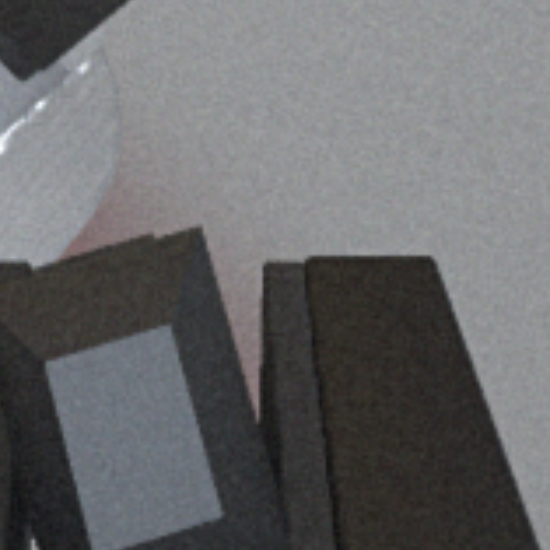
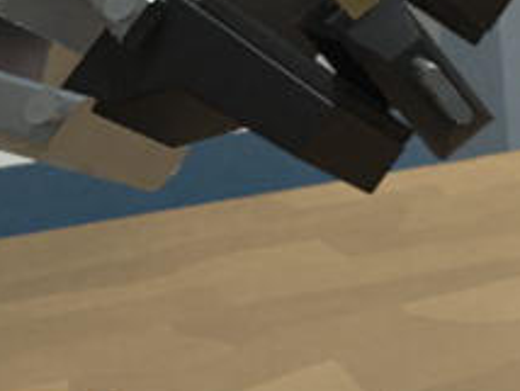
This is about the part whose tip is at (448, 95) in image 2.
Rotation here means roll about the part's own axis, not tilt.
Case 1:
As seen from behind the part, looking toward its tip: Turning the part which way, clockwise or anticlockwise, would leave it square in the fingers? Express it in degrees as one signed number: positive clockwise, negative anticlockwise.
16
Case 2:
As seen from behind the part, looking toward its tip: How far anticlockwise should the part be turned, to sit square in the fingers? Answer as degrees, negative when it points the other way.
-16
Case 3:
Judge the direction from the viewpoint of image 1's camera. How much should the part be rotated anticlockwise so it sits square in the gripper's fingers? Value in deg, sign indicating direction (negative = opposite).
-16
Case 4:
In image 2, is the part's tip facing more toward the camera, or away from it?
toward
